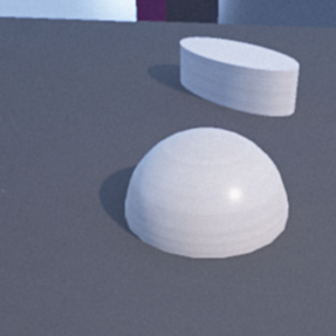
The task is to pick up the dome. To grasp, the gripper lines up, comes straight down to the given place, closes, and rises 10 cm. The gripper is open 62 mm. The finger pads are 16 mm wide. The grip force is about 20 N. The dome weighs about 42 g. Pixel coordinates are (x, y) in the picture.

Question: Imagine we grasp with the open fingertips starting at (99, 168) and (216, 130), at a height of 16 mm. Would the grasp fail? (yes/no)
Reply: yes
